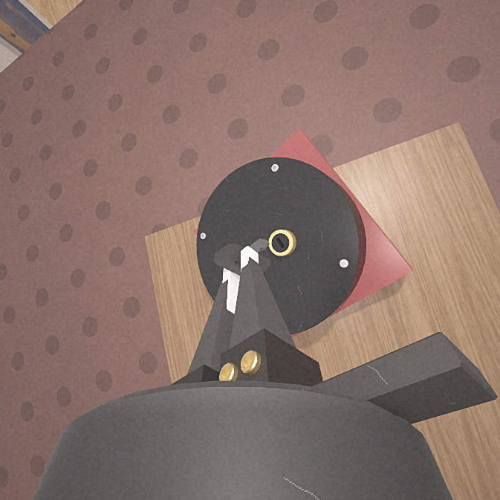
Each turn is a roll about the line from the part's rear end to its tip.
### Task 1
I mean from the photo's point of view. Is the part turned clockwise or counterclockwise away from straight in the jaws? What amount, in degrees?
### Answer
Counterclockwise, 29°
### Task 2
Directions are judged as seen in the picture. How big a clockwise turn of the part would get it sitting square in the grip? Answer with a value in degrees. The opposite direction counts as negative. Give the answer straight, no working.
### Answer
29
